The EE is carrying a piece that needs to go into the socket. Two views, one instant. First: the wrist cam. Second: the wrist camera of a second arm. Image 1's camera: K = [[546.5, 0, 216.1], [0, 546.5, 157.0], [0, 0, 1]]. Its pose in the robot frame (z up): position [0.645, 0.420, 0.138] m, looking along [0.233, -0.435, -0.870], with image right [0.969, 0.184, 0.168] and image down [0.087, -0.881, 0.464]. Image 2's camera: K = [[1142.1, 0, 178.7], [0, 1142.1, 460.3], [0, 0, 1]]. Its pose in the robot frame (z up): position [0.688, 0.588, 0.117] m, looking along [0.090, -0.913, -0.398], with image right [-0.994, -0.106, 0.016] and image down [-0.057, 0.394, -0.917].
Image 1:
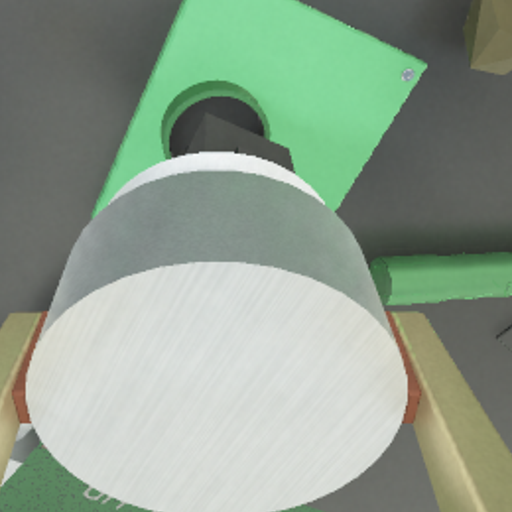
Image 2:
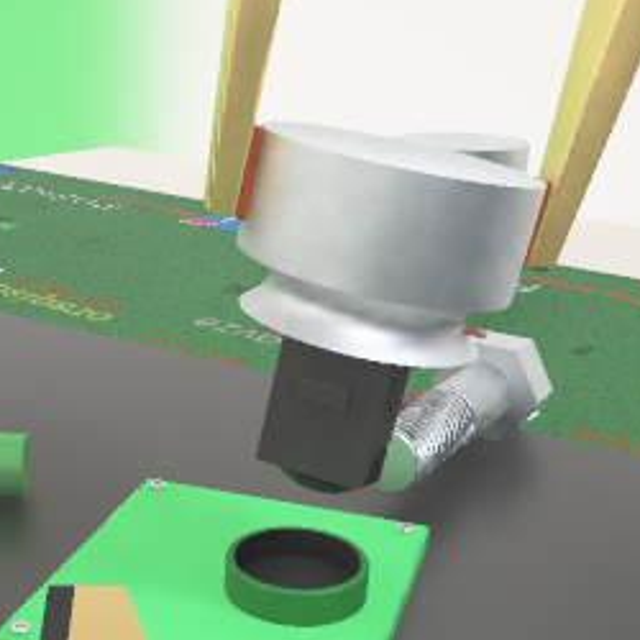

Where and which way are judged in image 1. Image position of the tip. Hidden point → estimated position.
(216, 174)

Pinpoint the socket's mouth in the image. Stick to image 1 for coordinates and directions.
(217, 141)

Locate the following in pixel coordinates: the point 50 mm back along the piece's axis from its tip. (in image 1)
(216, 305)

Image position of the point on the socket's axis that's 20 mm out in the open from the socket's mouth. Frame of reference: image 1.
(229, 173)

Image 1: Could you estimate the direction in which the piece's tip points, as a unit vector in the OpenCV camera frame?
[0.00, -0.47, 0.88]

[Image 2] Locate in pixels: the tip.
(318, 479)

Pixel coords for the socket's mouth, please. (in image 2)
(297, 557)

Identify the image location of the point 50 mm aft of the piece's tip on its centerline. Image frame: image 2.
(373, 262)

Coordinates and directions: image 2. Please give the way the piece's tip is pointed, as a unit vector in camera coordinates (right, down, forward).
[-0.18, 0.91, 0.38]

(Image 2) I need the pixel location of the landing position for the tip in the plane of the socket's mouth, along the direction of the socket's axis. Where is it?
(313, 558)

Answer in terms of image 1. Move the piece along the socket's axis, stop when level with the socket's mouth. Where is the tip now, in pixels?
(205, 141)

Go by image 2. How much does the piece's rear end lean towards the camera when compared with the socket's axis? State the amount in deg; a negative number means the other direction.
-2

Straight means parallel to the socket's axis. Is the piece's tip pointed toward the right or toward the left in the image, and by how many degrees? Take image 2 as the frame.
Toward the left, 9°

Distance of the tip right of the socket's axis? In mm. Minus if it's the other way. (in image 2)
+3.7

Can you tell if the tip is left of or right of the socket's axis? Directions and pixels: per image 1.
left
